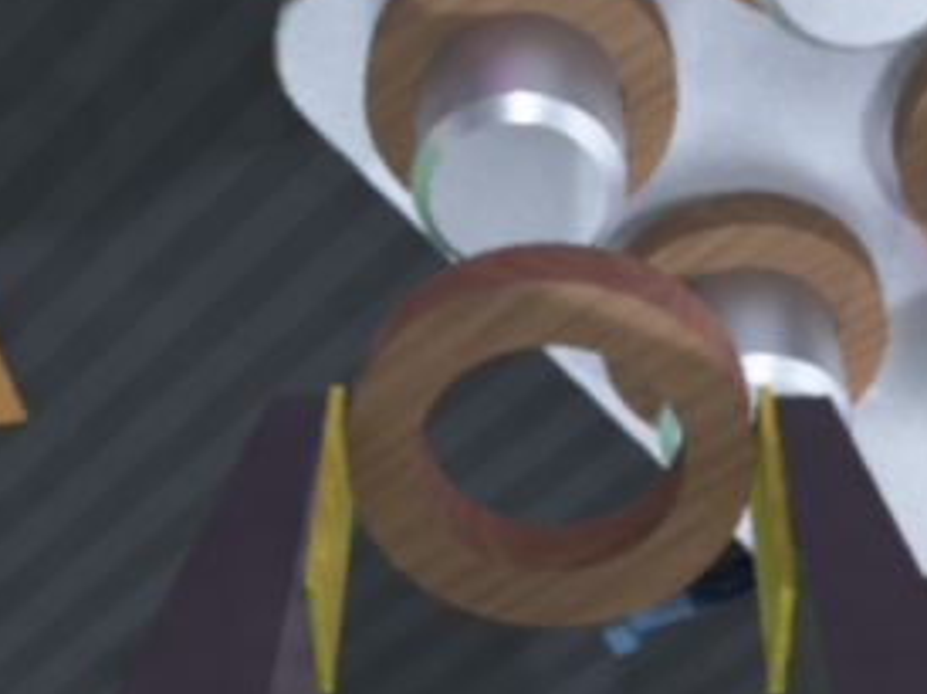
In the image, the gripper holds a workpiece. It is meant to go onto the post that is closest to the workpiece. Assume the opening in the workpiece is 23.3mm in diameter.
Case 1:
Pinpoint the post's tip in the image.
(518, 198)
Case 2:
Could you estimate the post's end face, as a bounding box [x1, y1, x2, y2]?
[429, 121, 607, 271]
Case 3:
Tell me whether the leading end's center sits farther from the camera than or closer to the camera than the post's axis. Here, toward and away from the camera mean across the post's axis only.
closer
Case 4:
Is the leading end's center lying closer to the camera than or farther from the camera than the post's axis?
closer
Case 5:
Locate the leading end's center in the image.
(552, 418)
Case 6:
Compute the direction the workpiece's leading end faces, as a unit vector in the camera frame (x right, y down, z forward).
[0.03, -0.55, 0.83]
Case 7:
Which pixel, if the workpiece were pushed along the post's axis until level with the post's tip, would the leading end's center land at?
(551, 179)
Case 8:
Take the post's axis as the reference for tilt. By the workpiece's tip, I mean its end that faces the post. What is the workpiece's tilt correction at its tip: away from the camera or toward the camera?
The tip needs 8° toward the camera.
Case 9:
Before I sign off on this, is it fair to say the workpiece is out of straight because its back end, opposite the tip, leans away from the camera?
No
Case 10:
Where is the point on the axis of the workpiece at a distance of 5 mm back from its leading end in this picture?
(550, 449)
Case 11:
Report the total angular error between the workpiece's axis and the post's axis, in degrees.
8°
